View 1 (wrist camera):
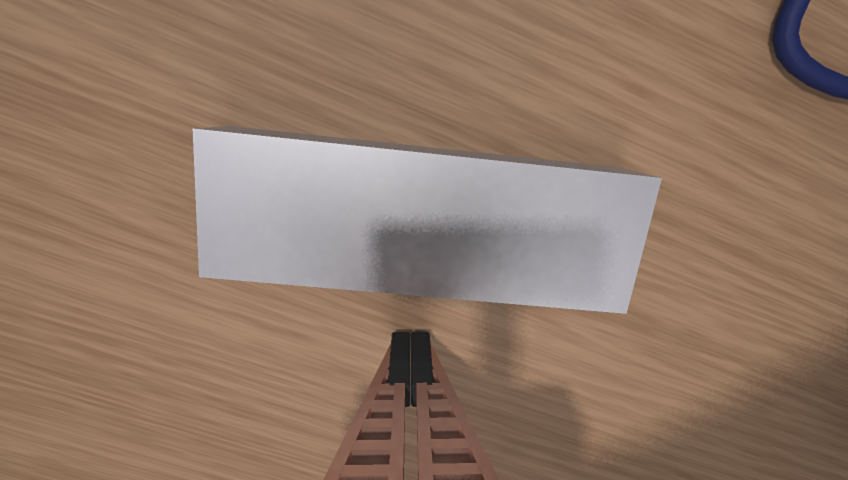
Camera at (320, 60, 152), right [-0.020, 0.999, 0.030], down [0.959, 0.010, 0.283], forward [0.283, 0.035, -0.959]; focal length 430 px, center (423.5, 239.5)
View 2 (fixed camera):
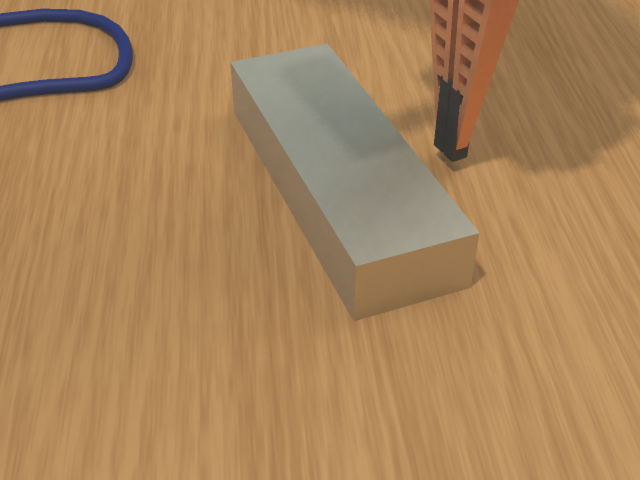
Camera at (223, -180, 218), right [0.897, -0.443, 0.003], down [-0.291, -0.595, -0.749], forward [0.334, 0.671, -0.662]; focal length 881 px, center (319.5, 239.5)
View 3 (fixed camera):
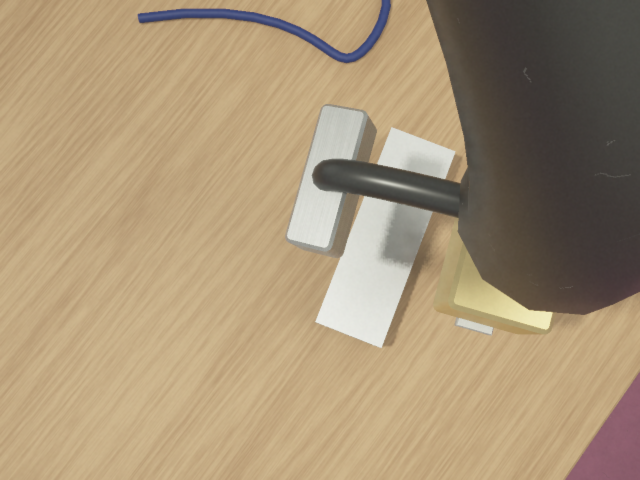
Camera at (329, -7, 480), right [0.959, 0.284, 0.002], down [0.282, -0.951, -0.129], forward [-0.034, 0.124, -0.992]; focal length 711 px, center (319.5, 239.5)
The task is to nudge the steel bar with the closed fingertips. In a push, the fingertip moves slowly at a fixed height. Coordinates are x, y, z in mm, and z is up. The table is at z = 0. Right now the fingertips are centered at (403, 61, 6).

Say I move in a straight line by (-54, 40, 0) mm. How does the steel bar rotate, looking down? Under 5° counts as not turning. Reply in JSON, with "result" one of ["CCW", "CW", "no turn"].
{"result": "CCW"}

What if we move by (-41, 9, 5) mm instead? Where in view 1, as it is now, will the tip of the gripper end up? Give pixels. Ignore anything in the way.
(439, 242)

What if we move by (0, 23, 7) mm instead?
(472, 350)

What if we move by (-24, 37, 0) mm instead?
(511, 281)
